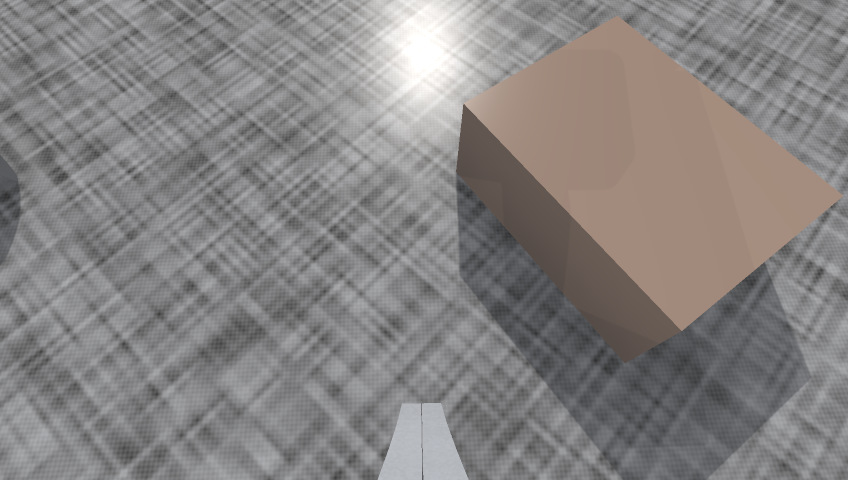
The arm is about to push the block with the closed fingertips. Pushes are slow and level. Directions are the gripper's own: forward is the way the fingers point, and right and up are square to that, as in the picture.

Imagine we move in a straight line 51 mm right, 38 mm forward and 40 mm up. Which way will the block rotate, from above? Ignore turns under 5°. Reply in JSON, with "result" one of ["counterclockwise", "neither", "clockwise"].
{"result": "neither"}

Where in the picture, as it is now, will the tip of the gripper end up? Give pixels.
(594, 210)

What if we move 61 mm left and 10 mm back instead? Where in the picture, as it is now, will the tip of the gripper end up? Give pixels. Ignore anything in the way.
(143, 449)
